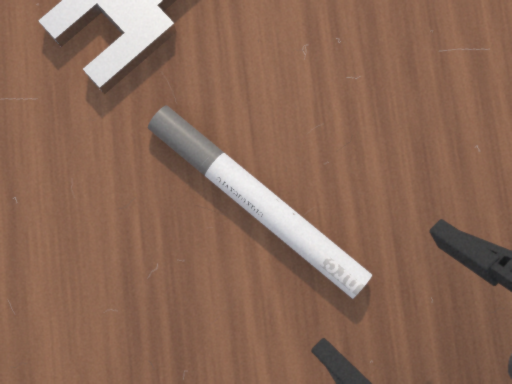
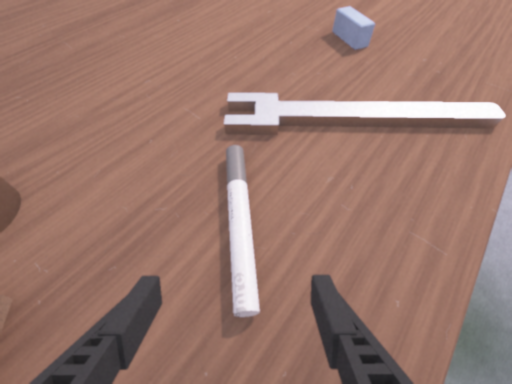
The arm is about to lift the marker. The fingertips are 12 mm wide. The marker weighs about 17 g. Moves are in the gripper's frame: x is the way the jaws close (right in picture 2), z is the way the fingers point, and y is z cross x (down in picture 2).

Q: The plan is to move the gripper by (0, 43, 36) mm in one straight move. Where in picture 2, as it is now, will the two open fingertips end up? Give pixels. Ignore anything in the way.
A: (188, 318) and (296, 317)

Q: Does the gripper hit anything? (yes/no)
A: no

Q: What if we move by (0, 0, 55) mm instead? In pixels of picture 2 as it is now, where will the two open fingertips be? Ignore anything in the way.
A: (190, 239) and (294, 238)

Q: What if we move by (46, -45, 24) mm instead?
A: (265, 177) and (401, 176)

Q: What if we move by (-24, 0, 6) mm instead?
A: (115, 281) and (256, 281)

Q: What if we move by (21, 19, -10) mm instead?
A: (208, 344) and (364, 343)

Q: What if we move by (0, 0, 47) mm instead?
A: (187, 244) and (296, 243)

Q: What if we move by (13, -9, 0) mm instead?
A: (188, 270) and (340, 270)

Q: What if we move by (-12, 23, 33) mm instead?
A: (163, 292) and (277, 291)

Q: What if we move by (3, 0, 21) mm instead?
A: (181, 265) and (309, 265)
